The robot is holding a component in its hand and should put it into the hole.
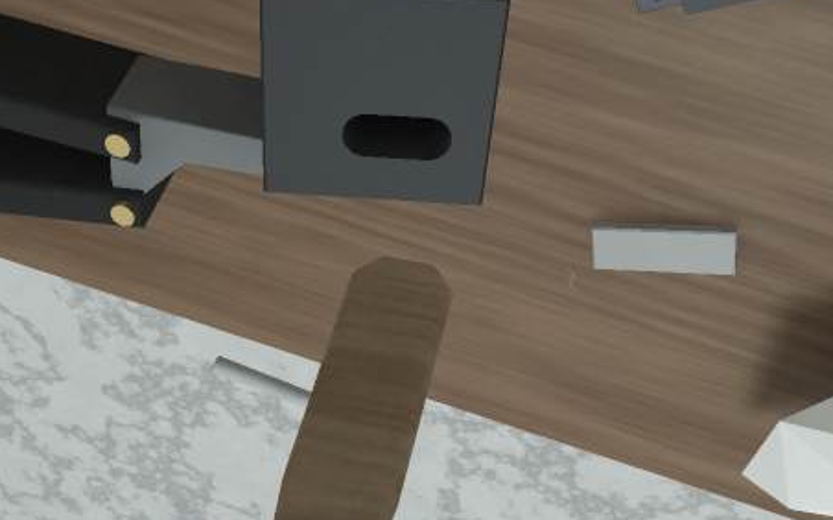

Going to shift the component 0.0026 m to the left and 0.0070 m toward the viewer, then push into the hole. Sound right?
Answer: No. That move goes the wrong way. Swing the component's back end 9 degrees to the right, pivoting on its leading end. Move the component 0.0026 m to the left and 0.0070 m away from the viewer. Then push it straight in.
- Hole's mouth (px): (396,137)
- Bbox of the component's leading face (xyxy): [377, 256, 437, 278]
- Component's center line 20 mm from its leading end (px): (375,374)
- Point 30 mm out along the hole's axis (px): (388,263)
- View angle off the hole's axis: 34 degrees
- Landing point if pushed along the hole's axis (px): (416,97)
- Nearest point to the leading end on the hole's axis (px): (384,307)
